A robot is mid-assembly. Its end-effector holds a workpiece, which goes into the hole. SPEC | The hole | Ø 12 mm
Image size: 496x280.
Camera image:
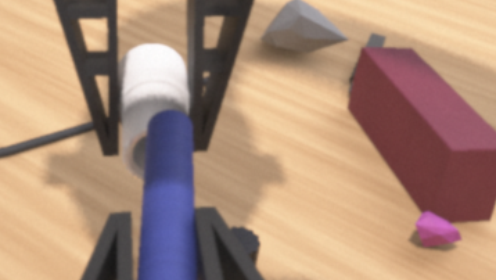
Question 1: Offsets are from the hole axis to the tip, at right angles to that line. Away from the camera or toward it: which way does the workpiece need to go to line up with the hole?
away
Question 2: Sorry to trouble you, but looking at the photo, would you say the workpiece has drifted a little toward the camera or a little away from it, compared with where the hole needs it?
toward
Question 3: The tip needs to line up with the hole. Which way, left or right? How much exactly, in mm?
3.3 mm left
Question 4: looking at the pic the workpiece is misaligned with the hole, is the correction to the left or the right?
to the left
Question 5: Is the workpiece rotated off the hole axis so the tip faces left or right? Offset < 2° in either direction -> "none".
Right
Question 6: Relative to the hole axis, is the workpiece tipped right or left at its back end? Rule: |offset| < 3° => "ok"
Left
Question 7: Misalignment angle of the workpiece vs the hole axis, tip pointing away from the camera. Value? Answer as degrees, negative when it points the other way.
0
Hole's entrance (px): (158, 155)
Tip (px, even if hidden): (169, 124)
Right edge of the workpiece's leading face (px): (186, 123)
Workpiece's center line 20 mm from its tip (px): (168, 185)
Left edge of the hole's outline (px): (132, 159)
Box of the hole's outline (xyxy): [132, 134, 183, 176]
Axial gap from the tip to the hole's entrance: 1.9 mm
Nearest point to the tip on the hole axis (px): (158, 160)
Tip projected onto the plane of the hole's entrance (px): (169, 119)
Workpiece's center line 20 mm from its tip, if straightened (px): (176, 185)
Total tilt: 5°
